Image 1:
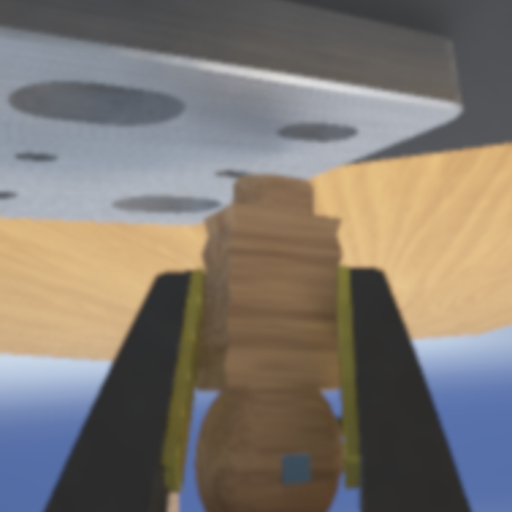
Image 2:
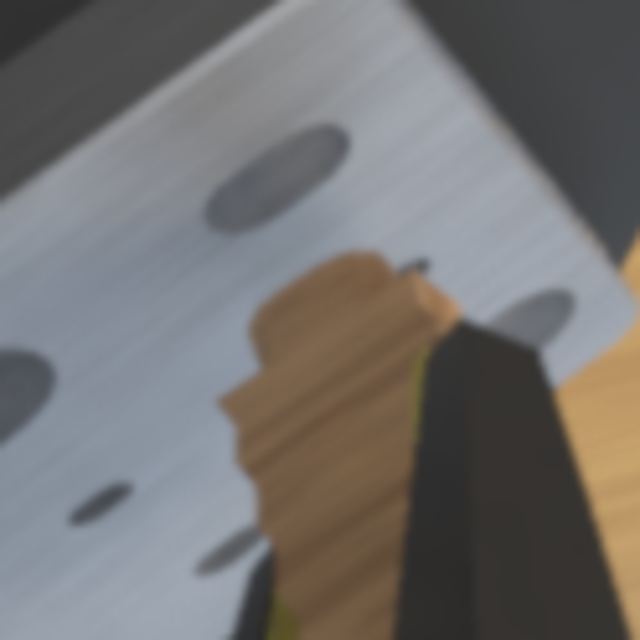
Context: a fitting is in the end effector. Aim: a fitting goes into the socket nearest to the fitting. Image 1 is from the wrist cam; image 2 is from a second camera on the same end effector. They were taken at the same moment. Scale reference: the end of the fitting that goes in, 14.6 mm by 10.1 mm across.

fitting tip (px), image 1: (273, 183)
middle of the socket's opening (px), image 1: (318, 132)
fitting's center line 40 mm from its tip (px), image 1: (269, 457)
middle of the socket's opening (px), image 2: (278, 180)
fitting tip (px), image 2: (318, 295)
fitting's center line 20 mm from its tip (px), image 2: (400, 496)
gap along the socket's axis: 7 mm
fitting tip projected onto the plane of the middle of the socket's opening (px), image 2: (287, 236)
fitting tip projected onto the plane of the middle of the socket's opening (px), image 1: (272, 144)
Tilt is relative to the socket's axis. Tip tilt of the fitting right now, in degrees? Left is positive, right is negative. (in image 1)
-2.8°
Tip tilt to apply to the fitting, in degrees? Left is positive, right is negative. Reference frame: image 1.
+2.8°
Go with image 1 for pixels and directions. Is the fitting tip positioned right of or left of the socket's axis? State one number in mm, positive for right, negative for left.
-8
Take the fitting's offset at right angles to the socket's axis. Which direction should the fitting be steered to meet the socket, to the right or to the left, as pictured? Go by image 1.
It should be steered to the right.
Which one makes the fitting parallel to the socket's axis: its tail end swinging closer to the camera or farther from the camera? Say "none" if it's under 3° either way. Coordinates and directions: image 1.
farther
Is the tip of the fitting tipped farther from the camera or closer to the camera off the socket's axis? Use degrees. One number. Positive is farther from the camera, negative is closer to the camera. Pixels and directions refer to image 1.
+4.0
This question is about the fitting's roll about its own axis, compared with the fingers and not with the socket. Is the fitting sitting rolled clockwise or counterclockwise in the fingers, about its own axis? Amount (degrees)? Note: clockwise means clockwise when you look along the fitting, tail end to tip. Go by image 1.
clockwise, 31.4°
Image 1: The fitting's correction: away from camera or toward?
Toward the camera.
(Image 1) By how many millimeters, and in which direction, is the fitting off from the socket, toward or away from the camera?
6 mm away from the camera
